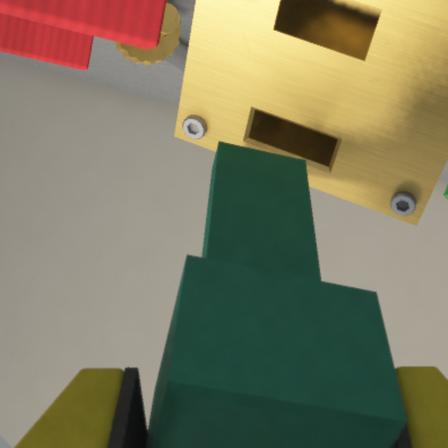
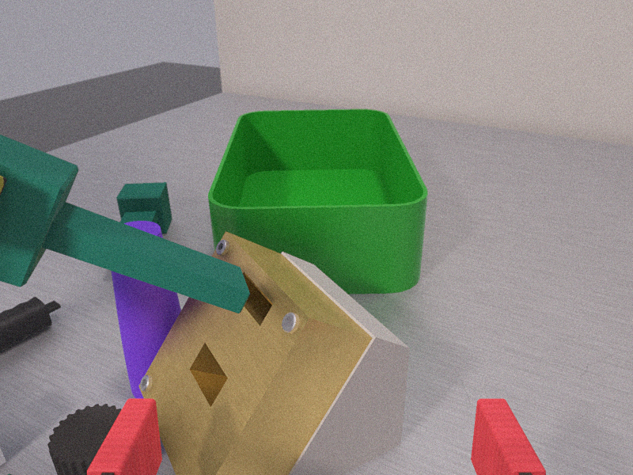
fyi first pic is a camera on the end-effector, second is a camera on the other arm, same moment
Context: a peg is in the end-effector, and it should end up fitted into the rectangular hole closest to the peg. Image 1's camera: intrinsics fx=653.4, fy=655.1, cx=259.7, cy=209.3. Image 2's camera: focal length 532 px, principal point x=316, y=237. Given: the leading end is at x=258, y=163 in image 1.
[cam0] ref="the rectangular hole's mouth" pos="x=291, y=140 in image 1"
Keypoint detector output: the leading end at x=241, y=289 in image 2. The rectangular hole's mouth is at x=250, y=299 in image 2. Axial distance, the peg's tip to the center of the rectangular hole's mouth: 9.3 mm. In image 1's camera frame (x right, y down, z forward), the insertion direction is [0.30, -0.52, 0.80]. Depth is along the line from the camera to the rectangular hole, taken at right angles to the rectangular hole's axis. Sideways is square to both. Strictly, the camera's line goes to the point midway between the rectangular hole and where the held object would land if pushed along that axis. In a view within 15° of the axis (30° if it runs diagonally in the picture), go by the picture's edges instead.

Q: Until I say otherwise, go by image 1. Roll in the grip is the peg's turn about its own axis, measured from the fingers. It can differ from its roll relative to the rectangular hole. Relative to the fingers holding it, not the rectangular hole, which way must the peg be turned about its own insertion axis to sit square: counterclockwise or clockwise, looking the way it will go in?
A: Counterclockwise

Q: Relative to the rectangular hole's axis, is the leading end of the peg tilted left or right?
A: Left

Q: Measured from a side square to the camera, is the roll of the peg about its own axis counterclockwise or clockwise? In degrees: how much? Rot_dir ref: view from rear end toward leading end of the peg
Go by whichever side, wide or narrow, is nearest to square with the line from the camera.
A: Clockwise, 14.4°

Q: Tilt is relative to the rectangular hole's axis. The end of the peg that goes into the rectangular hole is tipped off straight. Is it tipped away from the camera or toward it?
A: away

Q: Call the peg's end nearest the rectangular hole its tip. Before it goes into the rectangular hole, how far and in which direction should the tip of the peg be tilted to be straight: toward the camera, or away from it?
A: 8.9° toward the camera

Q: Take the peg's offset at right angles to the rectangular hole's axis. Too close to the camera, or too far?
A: Too far.

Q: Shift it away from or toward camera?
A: Toward
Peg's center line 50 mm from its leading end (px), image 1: x=259, y=295
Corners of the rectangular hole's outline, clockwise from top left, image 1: x=253, y=111, x=337, y=140, x=327, y=168, x=247, y=139
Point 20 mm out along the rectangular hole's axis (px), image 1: x=268, y=178
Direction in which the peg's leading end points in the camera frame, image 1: [0.00, -0.54, 0.84]
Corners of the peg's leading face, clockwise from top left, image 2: x=241, y=269, x=250, y=293, x=241, y=311, x=233, y=286
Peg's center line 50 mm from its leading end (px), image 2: x=92, y=237
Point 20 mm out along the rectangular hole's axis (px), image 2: x=204, y=284
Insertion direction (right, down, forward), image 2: [0.70, 0.32, 0.64]
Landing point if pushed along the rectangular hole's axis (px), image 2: x=262, y=296
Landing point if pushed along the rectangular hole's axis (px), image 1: x=269, y=146

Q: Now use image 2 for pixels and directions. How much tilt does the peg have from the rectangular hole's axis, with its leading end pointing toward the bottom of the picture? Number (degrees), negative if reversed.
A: 1.5

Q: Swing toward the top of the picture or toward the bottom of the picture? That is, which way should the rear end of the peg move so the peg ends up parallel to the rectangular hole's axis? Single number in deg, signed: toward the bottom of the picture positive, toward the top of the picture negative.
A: 1.5
